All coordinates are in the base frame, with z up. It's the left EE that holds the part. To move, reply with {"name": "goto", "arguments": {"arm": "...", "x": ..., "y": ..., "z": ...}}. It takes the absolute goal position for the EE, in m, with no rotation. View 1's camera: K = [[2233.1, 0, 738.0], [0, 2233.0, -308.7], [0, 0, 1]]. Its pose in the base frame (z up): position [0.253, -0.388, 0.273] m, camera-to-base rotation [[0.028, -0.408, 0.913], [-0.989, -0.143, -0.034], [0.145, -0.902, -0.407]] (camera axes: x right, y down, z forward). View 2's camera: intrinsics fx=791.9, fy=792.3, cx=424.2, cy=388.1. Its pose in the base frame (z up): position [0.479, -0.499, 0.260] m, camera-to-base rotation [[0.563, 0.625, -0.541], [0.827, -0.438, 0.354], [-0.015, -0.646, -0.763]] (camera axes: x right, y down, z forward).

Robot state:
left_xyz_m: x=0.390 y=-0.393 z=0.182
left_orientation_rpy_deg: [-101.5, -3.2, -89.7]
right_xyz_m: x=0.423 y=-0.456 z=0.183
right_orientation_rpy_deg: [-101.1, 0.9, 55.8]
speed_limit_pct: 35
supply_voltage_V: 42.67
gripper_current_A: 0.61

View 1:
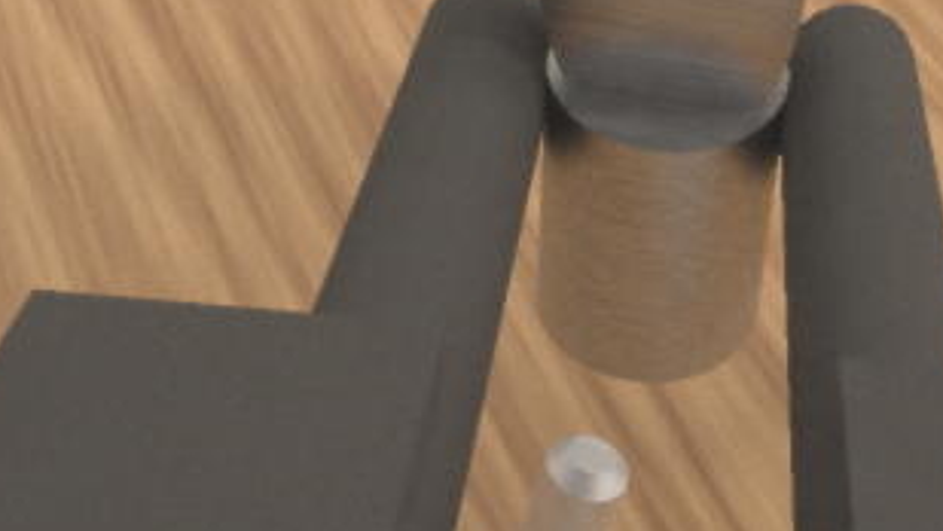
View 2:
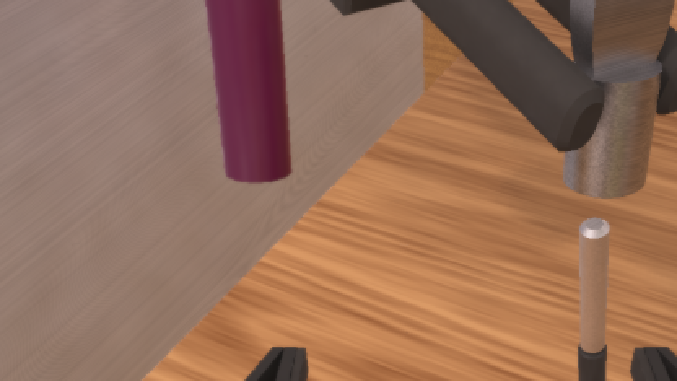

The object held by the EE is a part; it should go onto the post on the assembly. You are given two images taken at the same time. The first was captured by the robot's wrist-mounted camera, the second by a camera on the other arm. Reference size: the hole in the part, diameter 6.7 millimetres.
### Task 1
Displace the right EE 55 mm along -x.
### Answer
{"name": "goto", "arguments": {"arm": "right", "x": 0.368, "y": -0.456, "z": 0.183}}

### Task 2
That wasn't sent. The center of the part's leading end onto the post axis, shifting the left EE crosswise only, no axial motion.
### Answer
{"name": "goto", "arguments": {"arm": "left", "x": 0.388, "y": -0.393, "z": 0.182}}

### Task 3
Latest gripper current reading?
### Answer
0.61 A
